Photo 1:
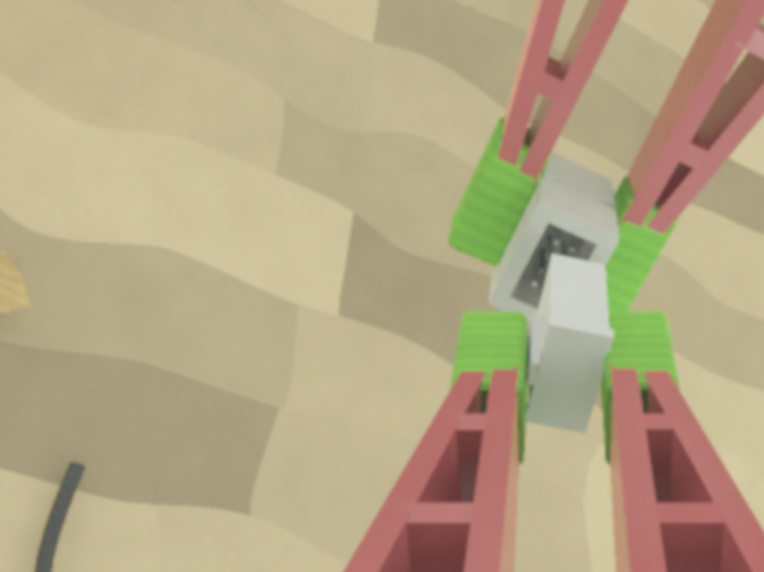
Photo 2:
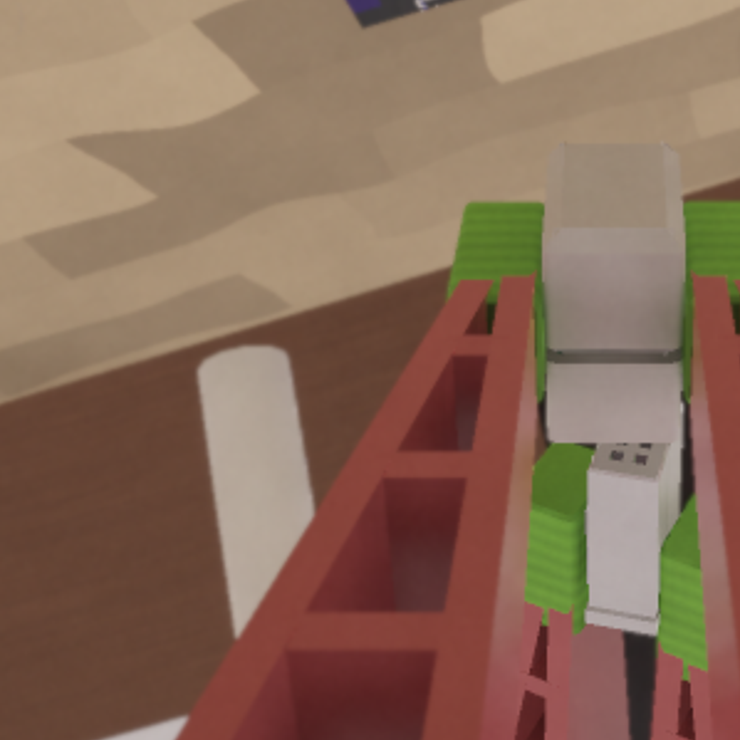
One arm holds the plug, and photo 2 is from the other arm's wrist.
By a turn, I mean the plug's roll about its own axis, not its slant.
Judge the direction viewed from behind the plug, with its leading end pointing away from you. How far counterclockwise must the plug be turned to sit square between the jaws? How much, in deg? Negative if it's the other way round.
13
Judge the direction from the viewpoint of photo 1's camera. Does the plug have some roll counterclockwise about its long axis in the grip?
No
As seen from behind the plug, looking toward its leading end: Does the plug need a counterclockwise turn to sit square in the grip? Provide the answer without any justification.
Yes
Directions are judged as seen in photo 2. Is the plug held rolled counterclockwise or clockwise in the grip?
Counterclockwise
